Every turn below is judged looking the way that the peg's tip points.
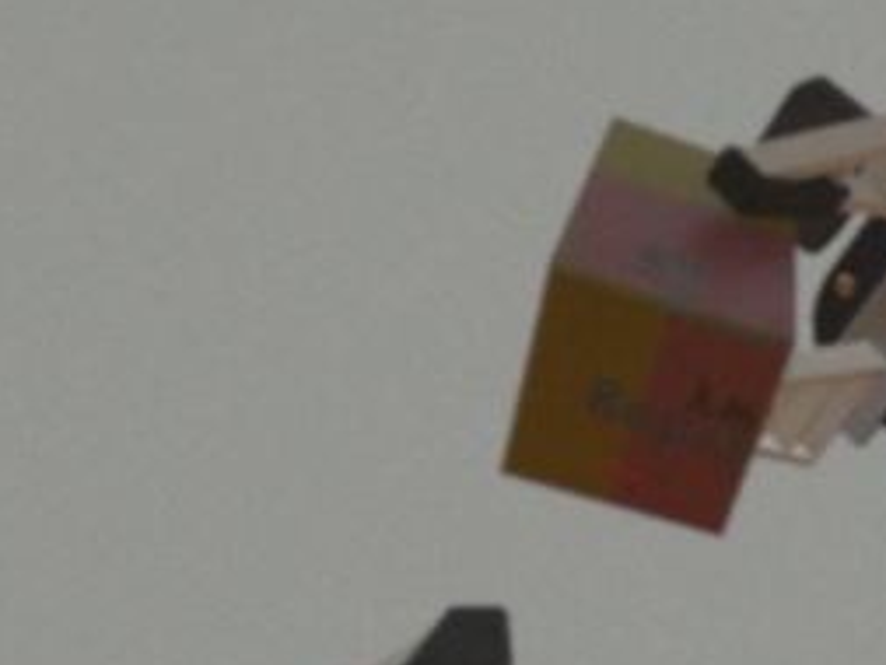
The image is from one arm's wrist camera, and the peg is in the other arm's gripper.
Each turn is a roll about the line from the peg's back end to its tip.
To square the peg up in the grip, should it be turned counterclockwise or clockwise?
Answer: counterclockwise
